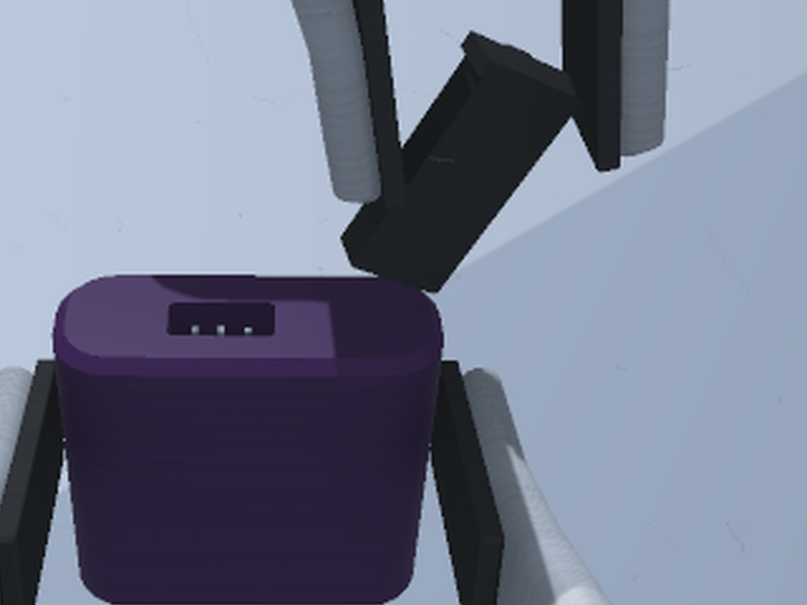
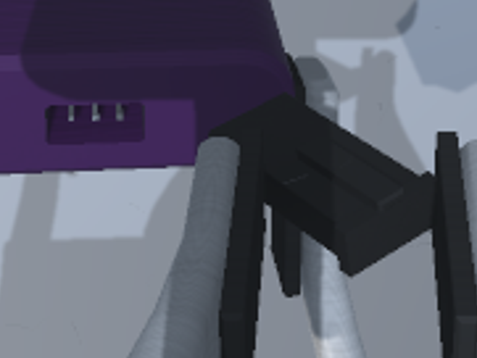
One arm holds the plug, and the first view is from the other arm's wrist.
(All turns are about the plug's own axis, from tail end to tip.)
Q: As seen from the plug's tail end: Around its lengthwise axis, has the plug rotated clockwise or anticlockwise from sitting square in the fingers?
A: Anticlockwise
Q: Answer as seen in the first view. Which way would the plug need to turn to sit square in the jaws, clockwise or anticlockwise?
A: Clockwise
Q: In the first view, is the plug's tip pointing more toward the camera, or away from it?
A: Away
